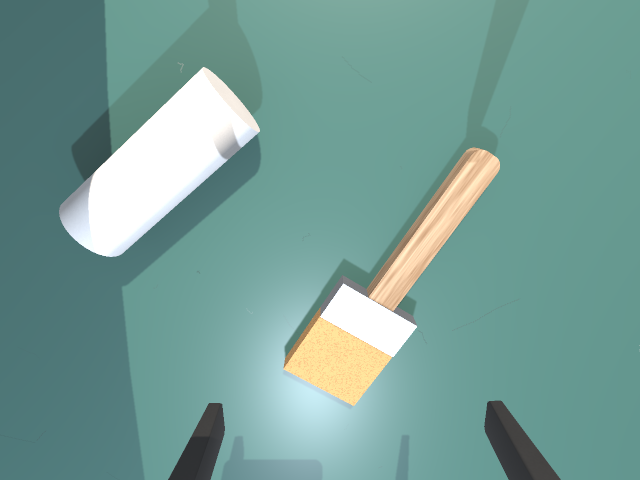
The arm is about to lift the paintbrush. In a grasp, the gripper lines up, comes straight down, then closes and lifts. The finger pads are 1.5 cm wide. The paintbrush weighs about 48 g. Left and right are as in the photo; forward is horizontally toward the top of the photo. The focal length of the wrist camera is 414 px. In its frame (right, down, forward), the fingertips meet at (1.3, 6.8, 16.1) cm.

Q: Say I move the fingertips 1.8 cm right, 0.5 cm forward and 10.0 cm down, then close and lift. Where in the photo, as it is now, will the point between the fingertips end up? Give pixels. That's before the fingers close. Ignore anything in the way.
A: (373, 293)

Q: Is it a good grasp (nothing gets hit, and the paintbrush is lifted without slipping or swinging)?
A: Yes.
